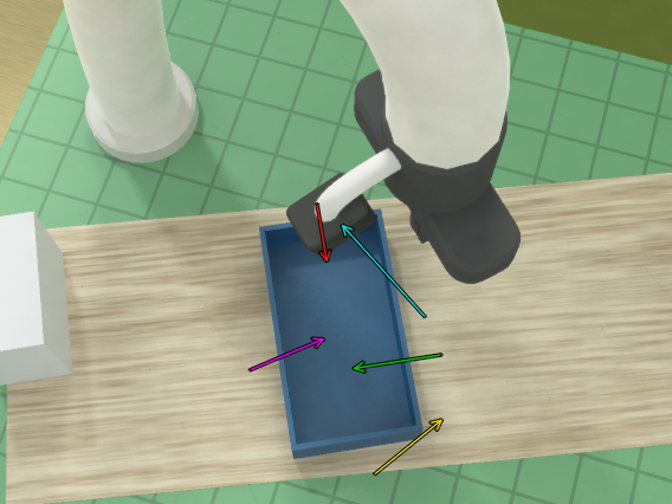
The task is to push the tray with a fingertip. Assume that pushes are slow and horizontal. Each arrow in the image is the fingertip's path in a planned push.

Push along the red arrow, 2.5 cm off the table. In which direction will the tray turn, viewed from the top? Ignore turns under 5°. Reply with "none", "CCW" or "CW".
none
